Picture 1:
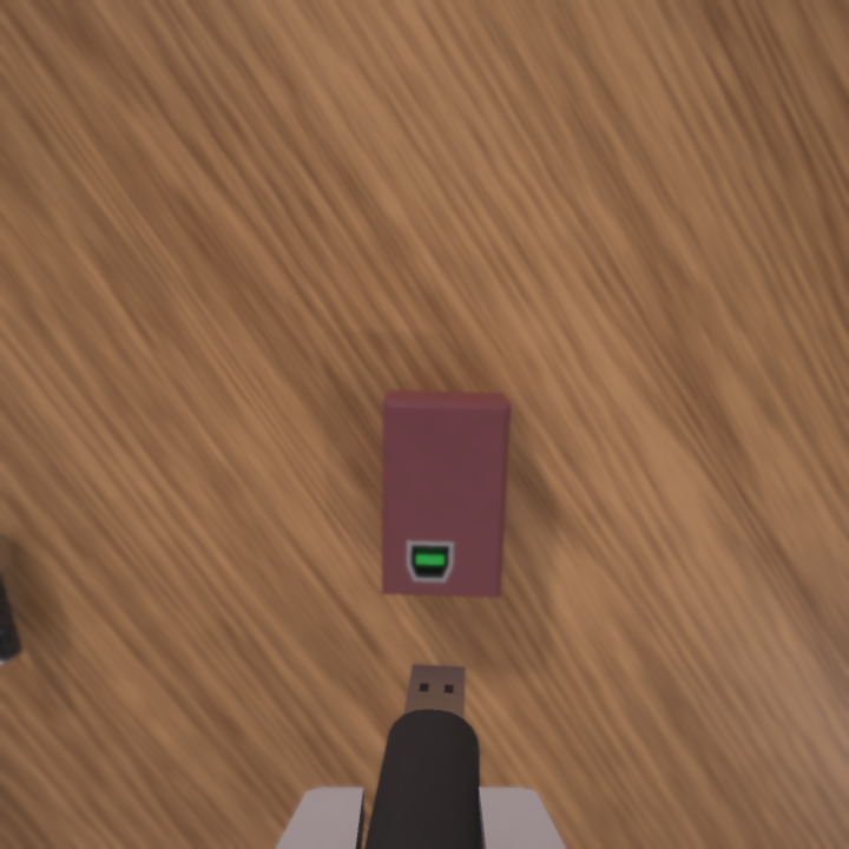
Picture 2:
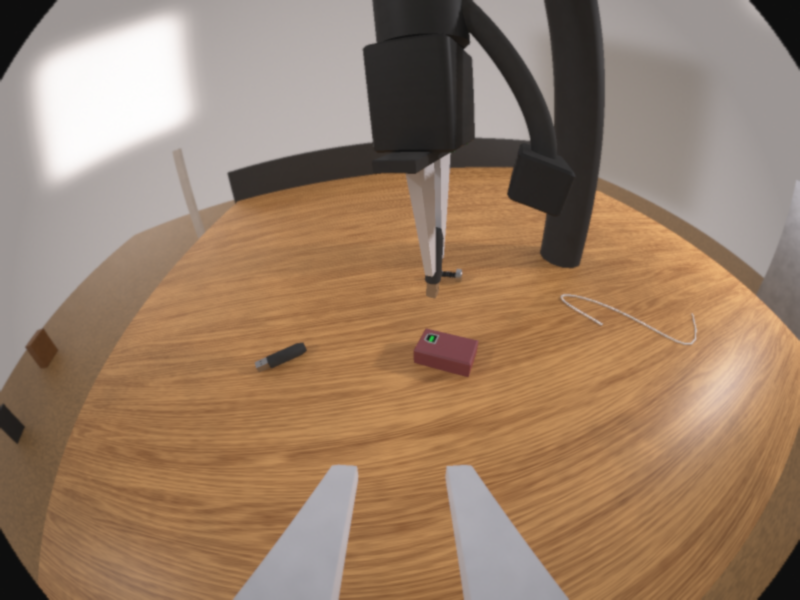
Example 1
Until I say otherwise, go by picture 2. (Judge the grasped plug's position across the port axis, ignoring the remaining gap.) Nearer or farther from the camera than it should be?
nearer
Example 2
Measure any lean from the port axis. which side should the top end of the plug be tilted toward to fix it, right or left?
left
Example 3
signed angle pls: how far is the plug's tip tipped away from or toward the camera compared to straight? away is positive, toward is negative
-3°
